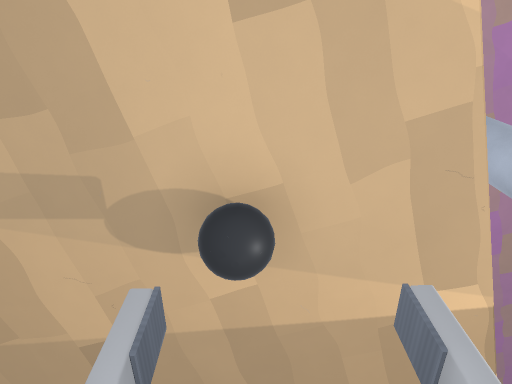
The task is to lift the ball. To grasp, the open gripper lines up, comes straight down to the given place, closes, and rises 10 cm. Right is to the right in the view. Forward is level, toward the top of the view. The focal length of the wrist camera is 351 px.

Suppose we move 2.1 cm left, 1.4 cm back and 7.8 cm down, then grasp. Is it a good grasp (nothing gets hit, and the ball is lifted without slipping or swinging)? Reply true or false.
true

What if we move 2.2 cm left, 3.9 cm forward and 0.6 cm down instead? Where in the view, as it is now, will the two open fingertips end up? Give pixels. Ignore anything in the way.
(98, 217) and (350, 214)

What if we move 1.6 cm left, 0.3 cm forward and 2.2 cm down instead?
(138, 268) and (345, 266)
